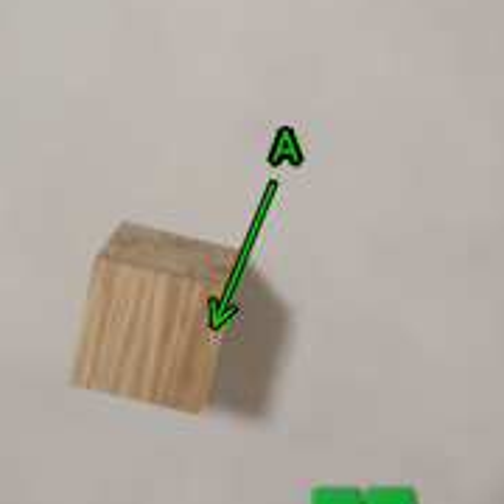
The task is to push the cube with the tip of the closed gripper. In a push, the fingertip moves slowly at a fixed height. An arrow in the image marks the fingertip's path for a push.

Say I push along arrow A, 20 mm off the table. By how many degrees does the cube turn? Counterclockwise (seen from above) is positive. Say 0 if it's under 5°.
-42
